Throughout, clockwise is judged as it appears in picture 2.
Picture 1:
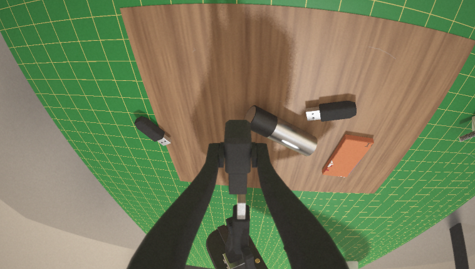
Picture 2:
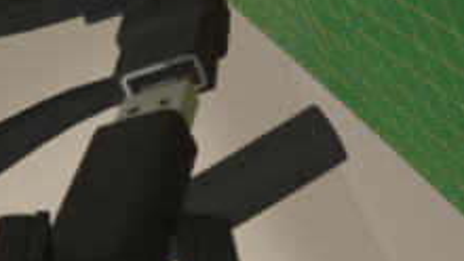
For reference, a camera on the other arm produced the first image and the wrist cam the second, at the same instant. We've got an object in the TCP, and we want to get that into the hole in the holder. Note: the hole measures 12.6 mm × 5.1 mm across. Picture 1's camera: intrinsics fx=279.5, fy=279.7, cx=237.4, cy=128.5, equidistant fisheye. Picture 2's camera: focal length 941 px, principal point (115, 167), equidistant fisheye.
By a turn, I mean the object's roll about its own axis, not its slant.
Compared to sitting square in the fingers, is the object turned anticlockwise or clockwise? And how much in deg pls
26° anticlockwise
